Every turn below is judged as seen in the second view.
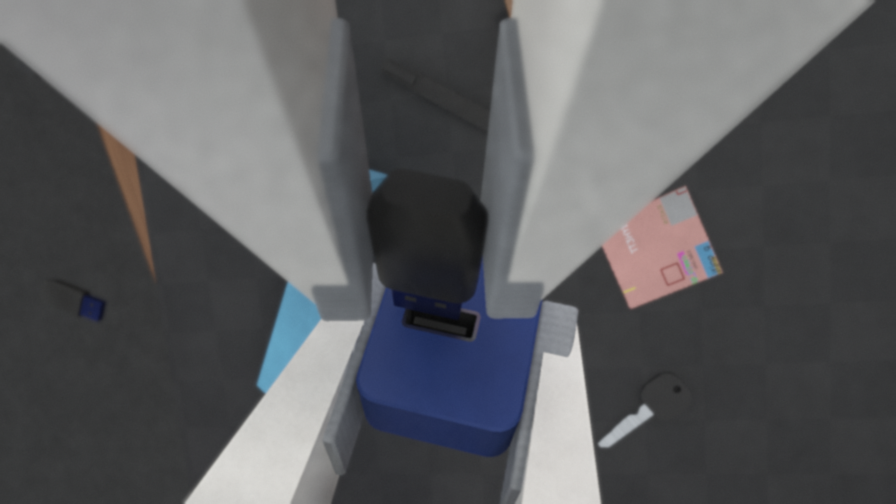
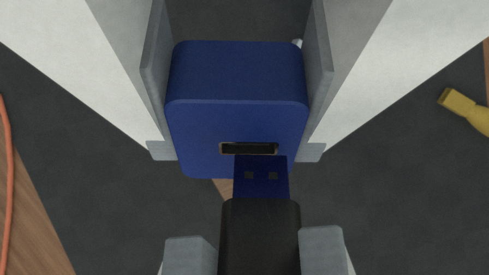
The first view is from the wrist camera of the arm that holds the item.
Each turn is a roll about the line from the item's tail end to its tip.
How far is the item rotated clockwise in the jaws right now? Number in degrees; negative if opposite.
+14
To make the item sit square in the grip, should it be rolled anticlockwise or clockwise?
Anticlockwise
